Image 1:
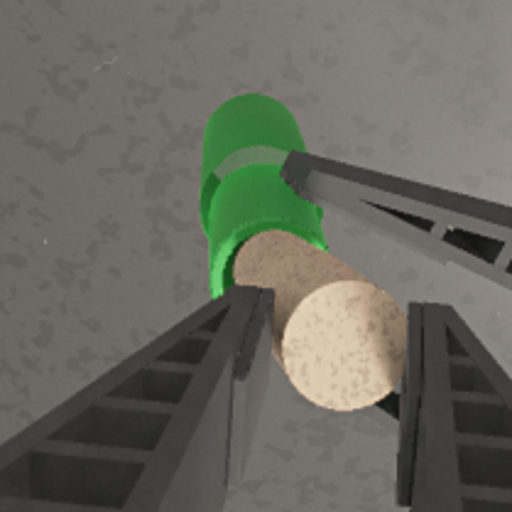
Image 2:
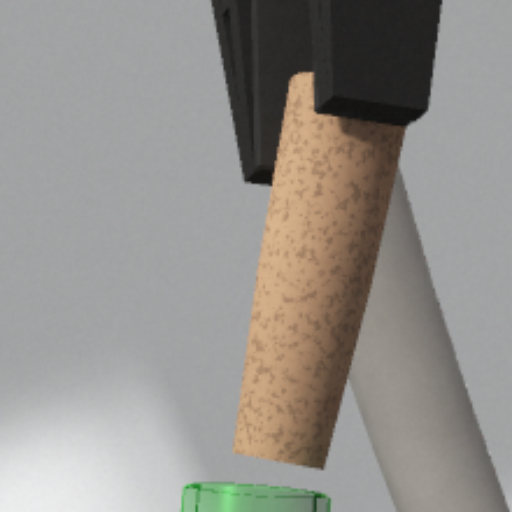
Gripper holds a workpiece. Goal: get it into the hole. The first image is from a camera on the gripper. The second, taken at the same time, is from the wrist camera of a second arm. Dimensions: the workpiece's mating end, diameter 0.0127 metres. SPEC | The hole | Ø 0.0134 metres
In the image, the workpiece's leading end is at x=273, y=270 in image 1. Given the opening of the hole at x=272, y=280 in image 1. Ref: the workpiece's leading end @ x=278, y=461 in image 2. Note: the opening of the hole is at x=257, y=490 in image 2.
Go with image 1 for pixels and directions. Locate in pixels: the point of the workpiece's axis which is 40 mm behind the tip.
x=345, y=344
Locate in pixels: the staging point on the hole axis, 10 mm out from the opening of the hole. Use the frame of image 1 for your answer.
x=275, y=300
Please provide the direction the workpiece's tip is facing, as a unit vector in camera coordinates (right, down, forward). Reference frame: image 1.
[-0.16, -0.14, 0.98]
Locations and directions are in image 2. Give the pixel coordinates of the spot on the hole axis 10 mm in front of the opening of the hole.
x=264, y=401
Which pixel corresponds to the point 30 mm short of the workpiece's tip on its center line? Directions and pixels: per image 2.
x=331, y=191
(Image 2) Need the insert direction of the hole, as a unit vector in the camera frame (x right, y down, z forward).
[-0.08, 1.00, 0.00]
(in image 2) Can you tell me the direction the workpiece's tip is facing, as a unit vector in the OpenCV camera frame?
[-0.19, 0.98, 0.12]
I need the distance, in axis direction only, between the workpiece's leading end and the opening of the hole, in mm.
3.6 mm
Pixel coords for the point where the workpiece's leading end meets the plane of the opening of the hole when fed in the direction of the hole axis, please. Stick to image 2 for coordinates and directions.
x=275, y=493
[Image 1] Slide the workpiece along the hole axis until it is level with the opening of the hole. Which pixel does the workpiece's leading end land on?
x=272, y=263
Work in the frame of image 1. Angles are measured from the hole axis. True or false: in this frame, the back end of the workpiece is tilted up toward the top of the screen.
True
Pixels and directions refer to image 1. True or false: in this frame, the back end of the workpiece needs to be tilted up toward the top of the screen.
False
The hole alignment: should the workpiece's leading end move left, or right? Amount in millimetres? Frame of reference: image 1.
Left, 0.1 mm
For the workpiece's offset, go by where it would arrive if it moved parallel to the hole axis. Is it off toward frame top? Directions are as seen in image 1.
Yes
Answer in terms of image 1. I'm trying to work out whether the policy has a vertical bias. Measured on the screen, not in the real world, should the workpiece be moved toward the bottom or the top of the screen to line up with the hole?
Bottom
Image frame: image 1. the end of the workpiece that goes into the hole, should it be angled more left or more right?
right
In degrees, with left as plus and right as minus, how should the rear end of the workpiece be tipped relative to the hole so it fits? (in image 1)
+8°
